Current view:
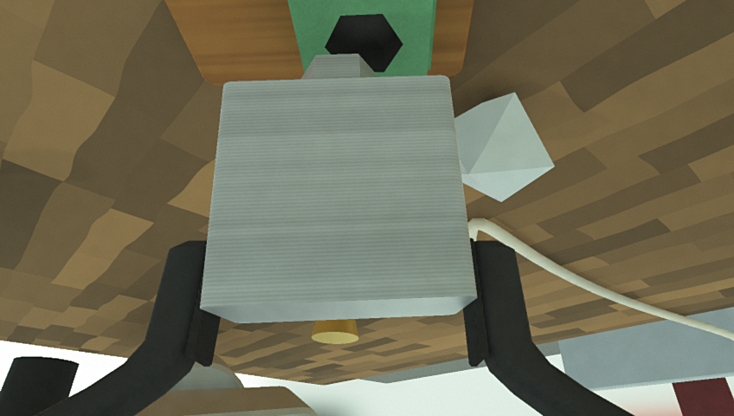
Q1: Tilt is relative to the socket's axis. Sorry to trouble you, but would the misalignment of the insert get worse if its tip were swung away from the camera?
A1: No
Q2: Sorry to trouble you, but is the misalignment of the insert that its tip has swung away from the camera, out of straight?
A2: No
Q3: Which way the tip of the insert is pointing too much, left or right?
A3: It points too much to the left.
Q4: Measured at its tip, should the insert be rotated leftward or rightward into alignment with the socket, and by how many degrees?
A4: Rightward, 3°
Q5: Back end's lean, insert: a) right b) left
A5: a
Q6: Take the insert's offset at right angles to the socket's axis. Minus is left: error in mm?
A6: -5 mm
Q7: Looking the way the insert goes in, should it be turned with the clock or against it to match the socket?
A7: Against it
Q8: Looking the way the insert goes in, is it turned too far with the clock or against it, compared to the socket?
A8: With it
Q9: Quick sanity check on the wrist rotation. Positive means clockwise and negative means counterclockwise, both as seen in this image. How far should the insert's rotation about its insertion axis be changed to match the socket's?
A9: -3°
